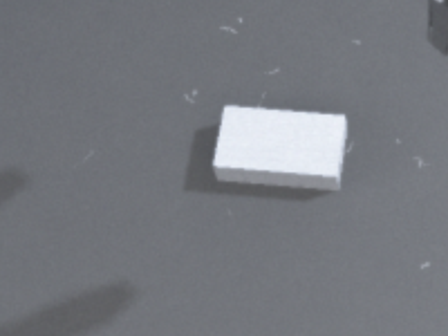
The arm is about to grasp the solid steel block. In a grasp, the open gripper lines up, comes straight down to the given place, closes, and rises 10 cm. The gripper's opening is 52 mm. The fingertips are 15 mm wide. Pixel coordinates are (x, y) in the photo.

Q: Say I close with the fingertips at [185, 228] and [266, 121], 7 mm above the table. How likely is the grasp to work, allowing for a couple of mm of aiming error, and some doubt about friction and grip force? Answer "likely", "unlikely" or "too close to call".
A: unlikely
